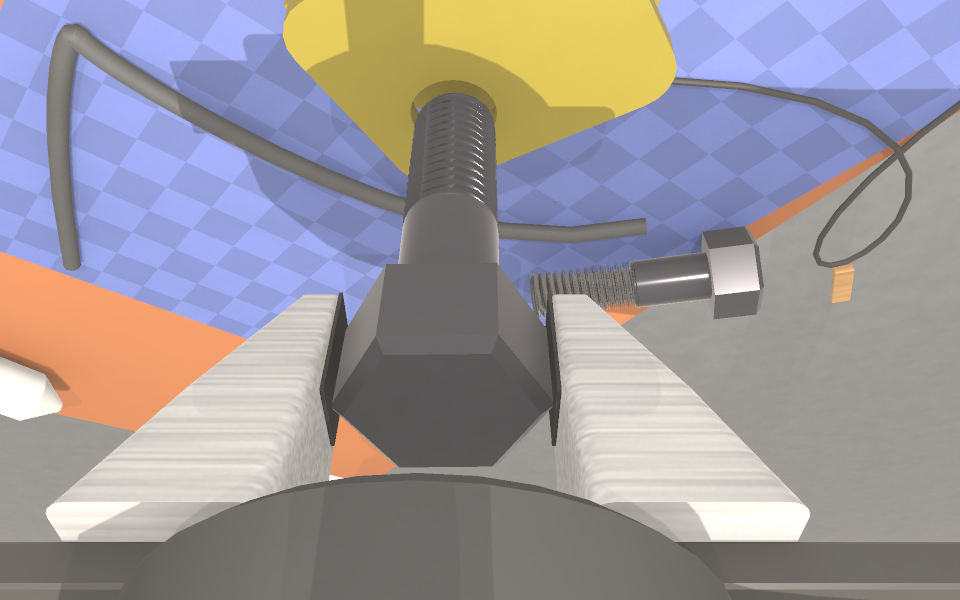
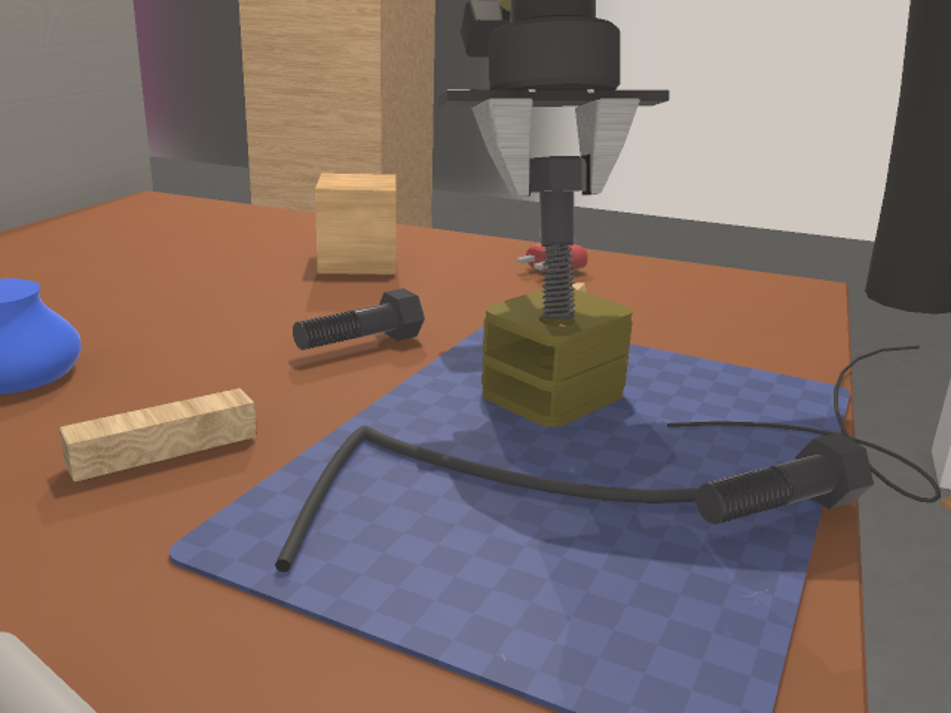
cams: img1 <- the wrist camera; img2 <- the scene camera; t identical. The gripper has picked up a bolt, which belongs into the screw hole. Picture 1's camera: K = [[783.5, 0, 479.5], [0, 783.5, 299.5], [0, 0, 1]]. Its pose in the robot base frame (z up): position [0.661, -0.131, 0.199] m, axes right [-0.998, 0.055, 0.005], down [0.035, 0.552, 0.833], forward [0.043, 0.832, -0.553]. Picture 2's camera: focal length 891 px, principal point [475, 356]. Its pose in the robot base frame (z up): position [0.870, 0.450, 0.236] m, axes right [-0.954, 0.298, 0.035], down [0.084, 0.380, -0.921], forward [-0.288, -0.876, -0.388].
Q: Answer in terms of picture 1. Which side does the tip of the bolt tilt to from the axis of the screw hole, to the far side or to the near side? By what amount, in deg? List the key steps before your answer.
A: If it were straight, the bolt would be seen about 44° from end-on
It's seen about 29° from end-on
Its rear end leans 44 - 29 = 15° to the near side, so its tip points to the far side
Answer: 15° to the far side

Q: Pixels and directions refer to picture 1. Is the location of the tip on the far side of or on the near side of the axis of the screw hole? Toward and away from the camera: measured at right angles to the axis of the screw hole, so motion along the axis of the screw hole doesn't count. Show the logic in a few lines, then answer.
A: Picture 1: tip at [455, 128], screw hole at [453, 114]
Picture 2: tip at [559, 317], screw hole at [556, 319]
Let g be the gap along the axis, d the offset away from picture 1's camera, and s the offset to the right in picture 1
s ≈ 0.4 mm
In picture 1 it looks 3.3 mm out along the axis: 0.68 g + 0.73 d = 3.3
In picture 2 it looks 1.6 mm out along the axis: 0.94 g - 0.33 d + 0.11 s = 1.6
Solving: g = 2.4 mm, d = 2.2 mm
Answer: Far side
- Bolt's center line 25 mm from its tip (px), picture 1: [452, 185]
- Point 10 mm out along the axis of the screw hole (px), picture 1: [453, 143]
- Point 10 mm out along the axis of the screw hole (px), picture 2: [558, 303]
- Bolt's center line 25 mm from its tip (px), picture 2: [558, 273]
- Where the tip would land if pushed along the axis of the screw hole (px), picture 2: [558, 321]
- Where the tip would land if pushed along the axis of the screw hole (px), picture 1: [455, 120]

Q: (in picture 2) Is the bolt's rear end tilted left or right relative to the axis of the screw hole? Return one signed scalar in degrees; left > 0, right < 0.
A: 5

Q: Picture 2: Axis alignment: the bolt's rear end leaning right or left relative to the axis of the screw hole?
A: Left

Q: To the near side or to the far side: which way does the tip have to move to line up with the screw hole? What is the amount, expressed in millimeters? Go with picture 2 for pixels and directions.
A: 2.0 mm to the far side

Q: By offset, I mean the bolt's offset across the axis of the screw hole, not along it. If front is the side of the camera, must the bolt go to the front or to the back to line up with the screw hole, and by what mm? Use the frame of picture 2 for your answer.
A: To the back, 2.0 mm.
